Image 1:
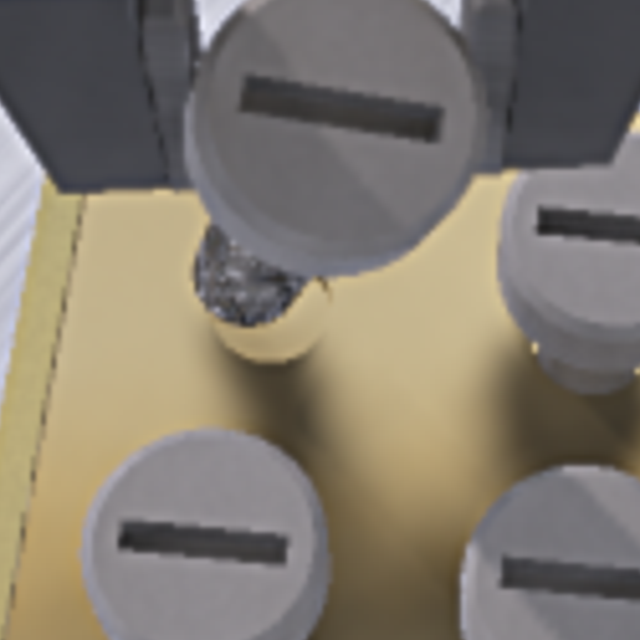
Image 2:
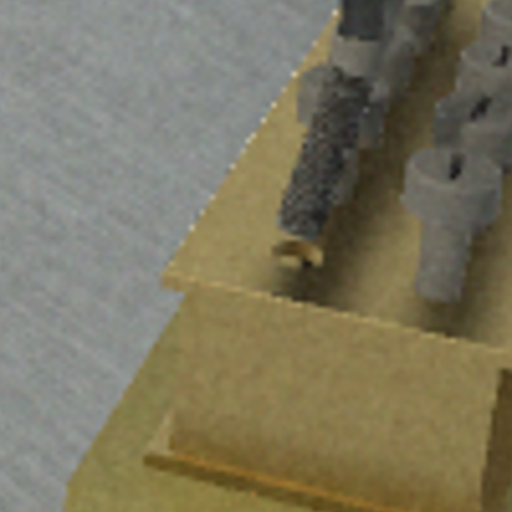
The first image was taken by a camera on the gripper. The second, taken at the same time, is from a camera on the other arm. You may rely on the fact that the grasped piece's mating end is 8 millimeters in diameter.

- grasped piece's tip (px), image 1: (247, 273)
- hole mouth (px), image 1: (271, 304)
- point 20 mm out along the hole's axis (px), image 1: (257, 201)
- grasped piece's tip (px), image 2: (296, 229)
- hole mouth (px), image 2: (297, 254)
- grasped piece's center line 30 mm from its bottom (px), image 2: (357, 62)
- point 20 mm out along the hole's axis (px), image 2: (309, 145)
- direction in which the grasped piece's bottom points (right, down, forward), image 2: [-0.30, 0.92, 0.25]
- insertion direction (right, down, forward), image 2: [-0.08, 0.93, 0.36]
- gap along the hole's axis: 5 mm
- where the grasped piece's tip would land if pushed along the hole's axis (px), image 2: (293, 258)
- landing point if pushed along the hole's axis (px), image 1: (251, 299)
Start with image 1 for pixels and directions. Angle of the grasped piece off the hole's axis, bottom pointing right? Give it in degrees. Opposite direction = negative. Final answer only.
-6
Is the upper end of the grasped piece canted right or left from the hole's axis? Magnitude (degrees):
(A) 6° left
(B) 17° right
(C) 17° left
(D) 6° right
D
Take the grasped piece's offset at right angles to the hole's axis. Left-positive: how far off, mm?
1 mm
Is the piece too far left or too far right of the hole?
left
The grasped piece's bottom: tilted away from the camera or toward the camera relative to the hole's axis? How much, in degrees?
away, 13°
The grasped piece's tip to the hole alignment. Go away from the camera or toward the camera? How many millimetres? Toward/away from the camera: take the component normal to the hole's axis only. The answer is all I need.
toward, 1 mm
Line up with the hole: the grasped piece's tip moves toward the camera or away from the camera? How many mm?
toward, 1 mm
